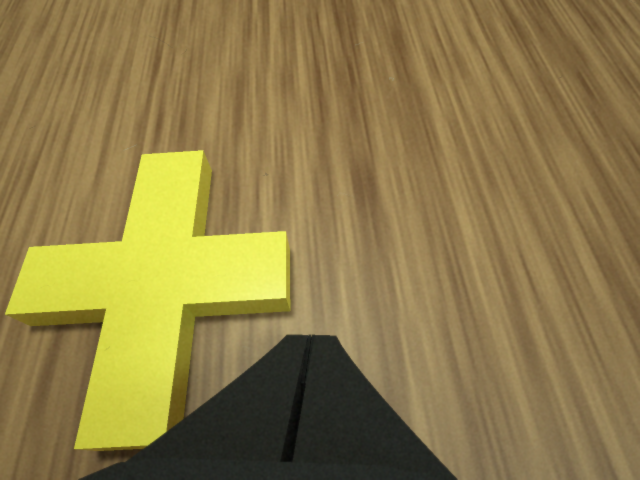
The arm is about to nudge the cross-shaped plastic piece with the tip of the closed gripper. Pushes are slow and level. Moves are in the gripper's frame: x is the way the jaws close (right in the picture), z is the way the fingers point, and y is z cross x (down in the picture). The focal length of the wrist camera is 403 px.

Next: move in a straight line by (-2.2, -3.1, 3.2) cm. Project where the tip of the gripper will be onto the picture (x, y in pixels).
(261, 238)

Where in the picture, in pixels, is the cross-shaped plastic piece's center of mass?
(158, 278)

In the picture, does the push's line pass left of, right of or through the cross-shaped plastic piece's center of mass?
Right of it

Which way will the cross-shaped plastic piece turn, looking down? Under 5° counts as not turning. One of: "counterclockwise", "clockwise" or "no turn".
counterclockwise
